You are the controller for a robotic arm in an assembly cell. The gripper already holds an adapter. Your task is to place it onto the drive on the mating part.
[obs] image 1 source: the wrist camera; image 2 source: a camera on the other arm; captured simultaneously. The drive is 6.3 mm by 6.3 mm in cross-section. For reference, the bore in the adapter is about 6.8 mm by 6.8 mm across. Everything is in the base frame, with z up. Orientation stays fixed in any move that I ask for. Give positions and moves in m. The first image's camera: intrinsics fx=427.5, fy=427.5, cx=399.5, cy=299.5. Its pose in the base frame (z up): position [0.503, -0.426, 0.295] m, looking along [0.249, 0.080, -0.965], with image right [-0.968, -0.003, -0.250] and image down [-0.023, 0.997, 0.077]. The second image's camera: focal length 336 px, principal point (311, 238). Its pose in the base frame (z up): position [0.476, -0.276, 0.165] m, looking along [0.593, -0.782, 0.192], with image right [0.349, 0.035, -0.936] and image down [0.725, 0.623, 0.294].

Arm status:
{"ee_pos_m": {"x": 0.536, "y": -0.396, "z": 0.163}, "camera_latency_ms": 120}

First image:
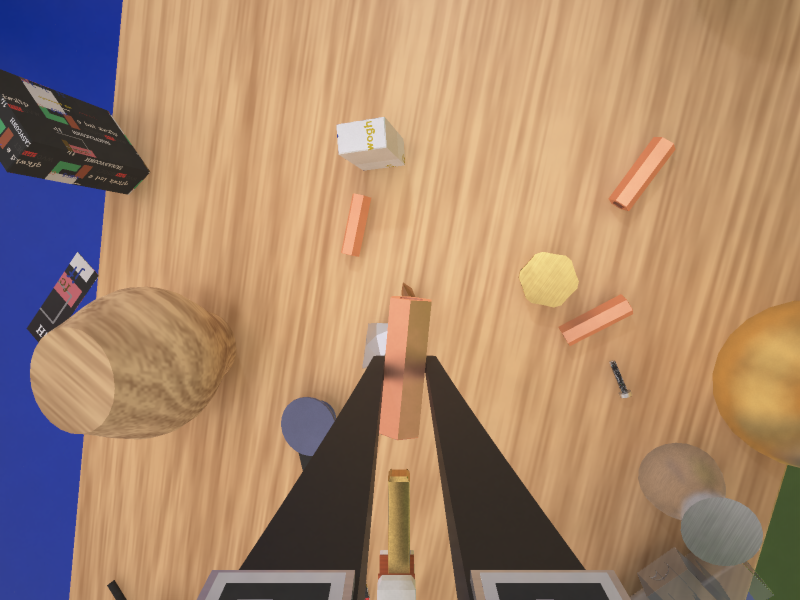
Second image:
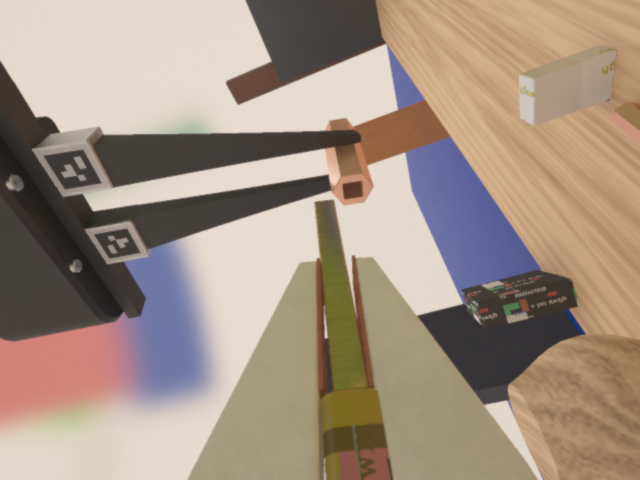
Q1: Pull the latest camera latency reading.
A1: 120 ms
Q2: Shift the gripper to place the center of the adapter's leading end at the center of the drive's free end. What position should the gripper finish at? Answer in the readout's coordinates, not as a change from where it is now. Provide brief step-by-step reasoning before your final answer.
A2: Now at {"x": 0.536, "y": -0.396, "z": 0.163}
Move by {"x": -0.003, "y": 0.008, "z": 0.010}
x: 0.536 - 0.003 = 0.533
y: -0.396 + 0.008 = -0.388
z: 0.163 + 0.010 = 0.173
Answer: {"x": 0.533, "y": -0.388, "z": 0.173}
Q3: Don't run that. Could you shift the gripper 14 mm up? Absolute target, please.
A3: {"x": 0.536, "y": -0.396, "z": 0.177}
